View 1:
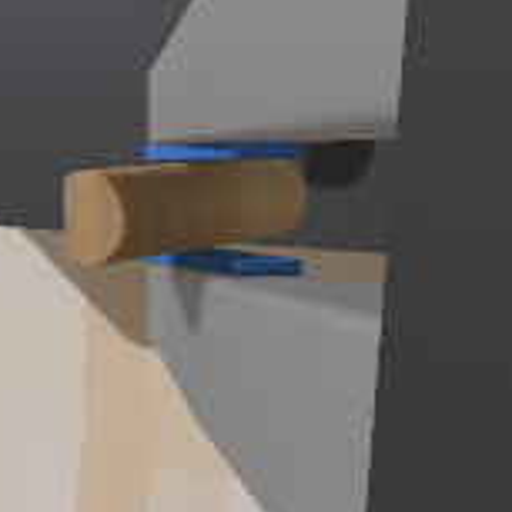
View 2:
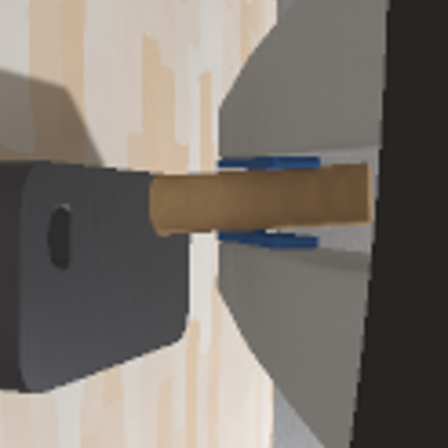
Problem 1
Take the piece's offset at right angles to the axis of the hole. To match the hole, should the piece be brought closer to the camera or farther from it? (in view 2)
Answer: Farther
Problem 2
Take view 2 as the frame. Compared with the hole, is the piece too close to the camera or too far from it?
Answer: Too close
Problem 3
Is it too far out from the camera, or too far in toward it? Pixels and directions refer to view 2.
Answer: Too far in toward the camera, 1.2 mm.
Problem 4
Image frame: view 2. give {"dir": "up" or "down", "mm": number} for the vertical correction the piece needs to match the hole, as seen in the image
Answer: {"dir": "down", "mm": 4.4}
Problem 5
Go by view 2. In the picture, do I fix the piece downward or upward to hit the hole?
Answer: Fix it downward in the picture.
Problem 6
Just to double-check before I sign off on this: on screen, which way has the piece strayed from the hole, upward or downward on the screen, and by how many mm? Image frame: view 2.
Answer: Upward, 4.4 mm
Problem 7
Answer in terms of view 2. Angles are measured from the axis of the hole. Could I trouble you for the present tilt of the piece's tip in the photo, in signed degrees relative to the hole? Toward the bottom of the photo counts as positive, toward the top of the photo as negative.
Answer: +3°
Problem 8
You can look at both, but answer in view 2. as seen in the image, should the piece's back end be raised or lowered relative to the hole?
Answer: it should be lowered.
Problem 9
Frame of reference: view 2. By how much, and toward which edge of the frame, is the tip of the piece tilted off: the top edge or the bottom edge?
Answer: 3° toward the bottom edge
